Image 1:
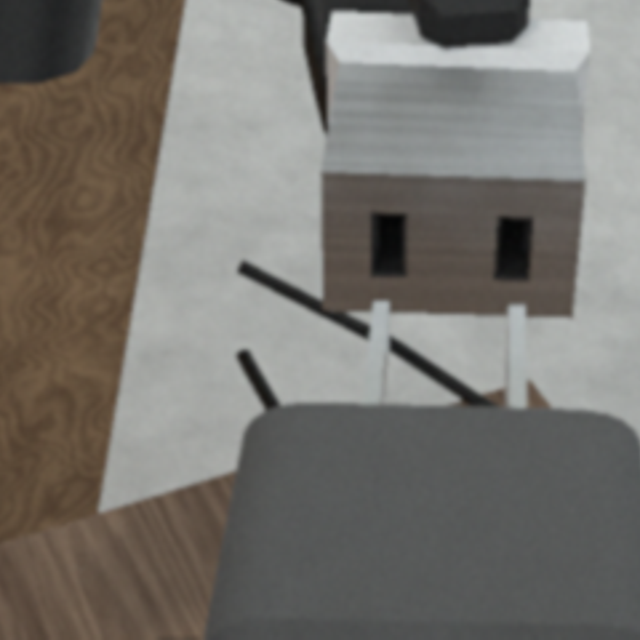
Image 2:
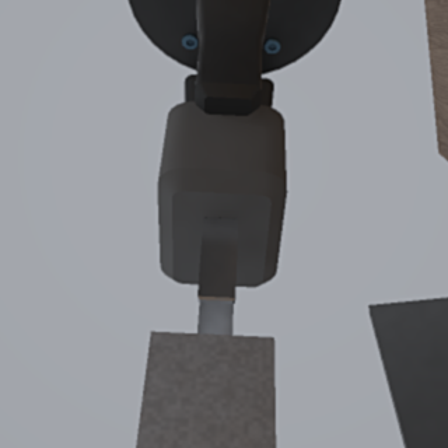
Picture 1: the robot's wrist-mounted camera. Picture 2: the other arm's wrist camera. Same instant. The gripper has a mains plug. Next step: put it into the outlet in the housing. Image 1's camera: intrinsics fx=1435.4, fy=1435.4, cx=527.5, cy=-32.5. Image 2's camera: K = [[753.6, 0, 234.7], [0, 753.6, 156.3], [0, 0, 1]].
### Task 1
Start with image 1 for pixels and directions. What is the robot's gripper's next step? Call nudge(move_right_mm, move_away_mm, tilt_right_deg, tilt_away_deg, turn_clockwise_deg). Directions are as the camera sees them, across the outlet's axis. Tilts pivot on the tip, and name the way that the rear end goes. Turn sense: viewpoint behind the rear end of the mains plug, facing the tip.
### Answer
nudge(0.0, -0.2, 0, 0, 0)
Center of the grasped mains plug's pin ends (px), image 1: (448, 325)
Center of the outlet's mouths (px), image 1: (451, 247)
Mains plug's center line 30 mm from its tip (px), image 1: (437, 602)
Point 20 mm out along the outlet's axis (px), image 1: (445, 396)
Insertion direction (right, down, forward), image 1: [-0.02, -0.50, 0.87]
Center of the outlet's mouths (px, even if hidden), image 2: (210, 381)
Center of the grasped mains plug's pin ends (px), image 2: (215, 324)
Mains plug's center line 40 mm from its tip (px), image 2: (224, 163)
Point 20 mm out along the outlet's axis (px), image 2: (216, 281)
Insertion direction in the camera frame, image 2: [-0.03, 0.67, -0.74]
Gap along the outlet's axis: 10.9 mm
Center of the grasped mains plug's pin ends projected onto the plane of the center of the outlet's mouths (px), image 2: (212, 381)
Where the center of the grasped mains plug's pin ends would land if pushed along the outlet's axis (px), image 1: (451, 249)
